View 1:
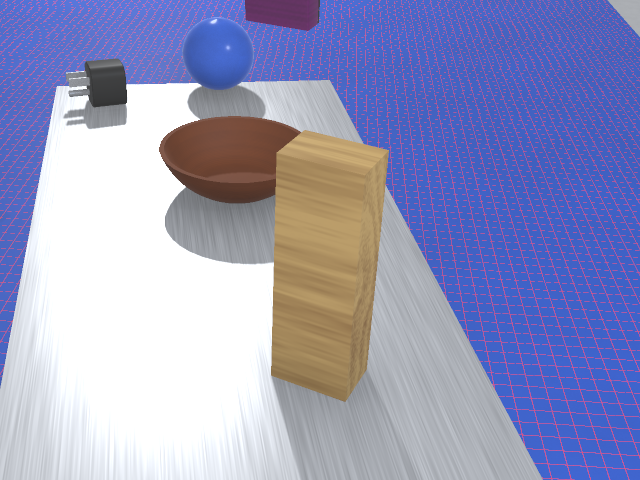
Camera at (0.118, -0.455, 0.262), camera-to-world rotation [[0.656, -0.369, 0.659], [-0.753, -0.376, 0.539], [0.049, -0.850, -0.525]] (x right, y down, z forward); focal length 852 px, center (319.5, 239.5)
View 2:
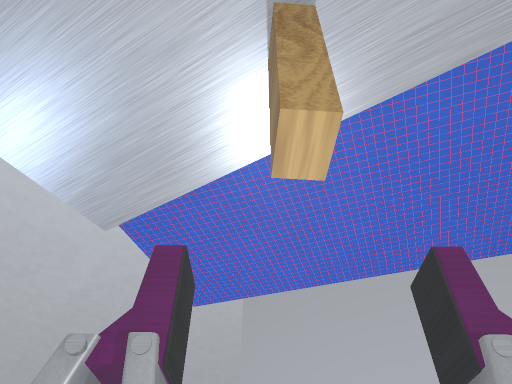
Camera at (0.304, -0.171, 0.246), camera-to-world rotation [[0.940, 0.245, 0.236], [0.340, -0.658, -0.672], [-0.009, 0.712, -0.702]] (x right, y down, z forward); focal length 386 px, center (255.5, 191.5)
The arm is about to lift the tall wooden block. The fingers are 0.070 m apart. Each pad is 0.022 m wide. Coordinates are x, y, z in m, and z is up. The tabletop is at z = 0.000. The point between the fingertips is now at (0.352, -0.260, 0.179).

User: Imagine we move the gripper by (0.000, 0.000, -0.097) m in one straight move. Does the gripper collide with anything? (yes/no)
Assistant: no

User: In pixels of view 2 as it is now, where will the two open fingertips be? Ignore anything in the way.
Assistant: (216, 96) and (361, 97)

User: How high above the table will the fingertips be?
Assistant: 0.082 m

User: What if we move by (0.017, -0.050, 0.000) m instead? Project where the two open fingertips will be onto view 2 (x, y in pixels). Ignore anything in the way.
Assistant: (203, 340) and (376, 341)

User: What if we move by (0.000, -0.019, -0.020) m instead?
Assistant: (186, 248) and (373, 249)

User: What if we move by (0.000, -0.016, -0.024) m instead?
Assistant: (190, 234) and (376, 235)
